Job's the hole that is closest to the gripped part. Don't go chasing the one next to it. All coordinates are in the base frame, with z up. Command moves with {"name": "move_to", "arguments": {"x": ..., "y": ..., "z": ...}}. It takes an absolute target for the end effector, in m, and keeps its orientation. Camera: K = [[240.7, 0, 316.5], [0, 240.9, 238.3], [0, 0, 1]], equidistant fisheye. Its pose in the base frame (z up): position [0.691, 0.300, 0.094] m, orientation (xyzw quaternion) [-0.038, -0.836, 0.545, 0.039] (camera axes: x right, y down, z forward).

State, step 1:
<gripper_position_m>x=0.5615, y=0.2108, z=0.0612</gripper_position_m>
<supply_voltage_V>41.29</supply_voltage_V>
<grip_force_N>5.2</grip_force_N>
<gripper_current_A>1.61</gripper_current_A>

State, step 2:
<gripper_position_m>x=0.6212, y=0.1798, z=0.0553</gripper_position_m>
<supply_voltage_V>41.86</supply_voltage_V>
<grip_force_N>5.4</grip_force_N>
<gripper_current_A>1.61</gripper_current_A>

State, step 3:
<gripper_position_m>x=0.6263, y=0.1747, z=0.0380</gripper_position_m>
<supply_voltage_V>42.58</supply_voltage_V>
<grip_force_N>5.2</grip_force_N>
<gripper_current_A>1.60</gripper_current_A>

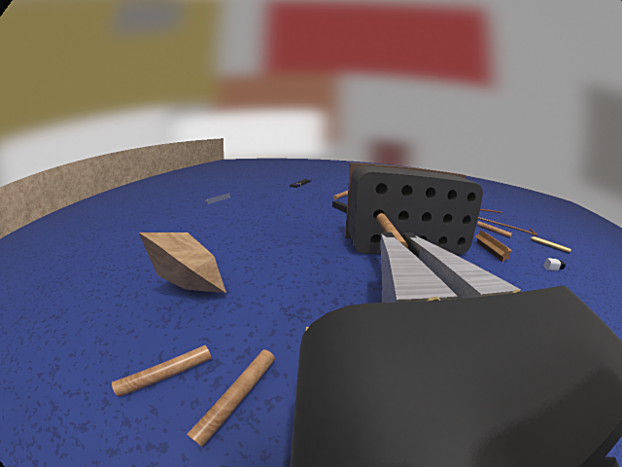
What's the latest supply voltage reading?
42.58 V
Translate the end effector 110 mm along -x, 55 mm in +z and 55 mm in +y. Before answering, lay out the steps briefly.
Now at x=0.6263, y=0.1747, z=0.0380
Move by x=-0.1100, y=0.0550, z=0.0550
x: 0.6263 - 0.1100 = 0.5163
y: 0.1747 + 0.0550 = 0.2297
z: 0.0380 + 0.0550 = 0.0930
Answer: {"name": "move_to", "arguments": {"x": 0.5163, "y": 0.2297, "z": 0.0930}}
